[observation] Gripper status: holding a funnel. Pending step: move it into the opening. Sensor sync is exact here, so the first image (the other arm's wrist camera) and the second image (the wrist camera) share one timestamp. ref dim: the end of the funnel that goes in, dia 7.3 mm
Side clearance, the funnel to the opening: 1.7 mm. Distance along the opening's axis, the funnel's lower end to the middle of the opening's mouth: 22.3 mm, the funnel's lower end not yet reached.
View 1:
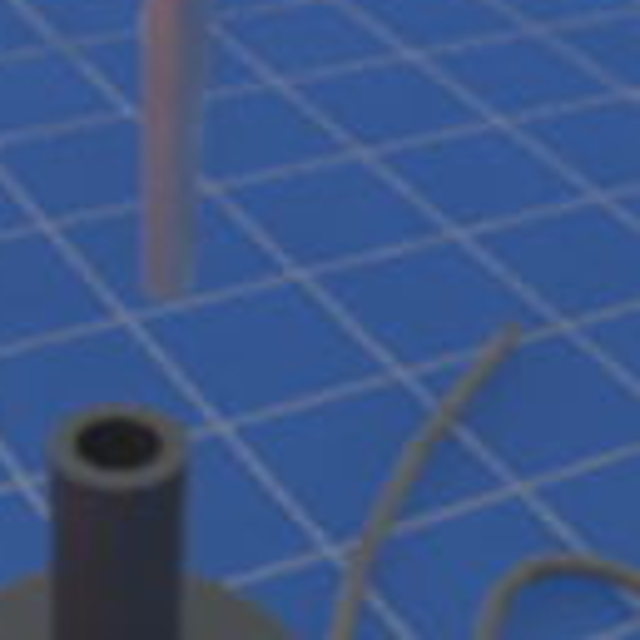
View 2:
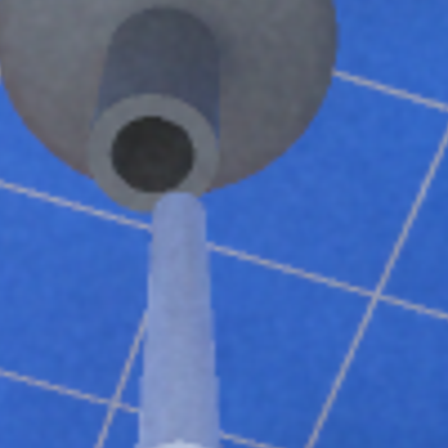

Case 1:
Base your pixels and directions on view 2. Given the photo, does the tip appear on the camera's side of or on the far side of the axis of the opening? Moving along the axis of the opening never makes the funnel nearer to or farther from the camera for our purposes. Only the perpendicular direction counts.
Camera's side

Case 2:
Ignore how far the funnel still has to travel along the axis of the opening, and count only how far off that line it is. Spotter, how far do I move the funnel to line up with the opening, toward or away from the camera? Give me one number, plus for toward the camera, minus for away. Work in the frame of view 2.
-3.5 mm

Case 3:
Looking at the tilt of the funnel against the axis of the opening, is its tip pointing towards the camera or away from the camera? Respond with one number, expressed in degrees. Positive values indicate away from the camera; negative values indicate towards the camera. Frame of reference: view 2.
-1.4

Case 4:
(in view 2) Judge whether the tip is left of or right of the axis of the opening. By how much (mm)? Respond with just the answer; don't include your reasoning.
3.7 mm right

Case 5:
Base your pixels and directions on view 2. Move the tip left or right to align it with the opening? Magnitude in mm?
3.7 mm left
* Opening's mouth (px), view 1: (118,444)
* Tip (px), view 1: (166,287)
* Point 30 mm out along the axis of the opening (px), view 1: (121,223)
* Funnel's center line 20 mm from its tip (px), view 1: (172,130)
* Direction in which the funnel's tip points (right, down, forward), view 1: [-0.05, 0.82, 0.56]
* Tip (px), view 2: (179,214)
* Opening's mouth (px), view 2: (152,155)
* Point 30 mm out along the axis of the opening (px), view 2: (139,273)
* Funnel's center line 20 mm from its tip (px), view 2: (179,312)
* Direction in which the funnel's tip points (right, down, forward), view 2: [0.00, -0.46, 0.89]
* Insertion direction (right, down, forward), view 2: [0.03, -0.44, 0.90]
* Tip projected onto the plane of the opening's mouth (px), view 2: (184,132)
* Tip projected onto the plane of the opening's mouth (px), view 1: (161,448)

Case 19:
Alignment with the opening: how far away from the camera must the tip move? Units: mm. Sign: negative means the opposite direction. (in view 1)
0.6
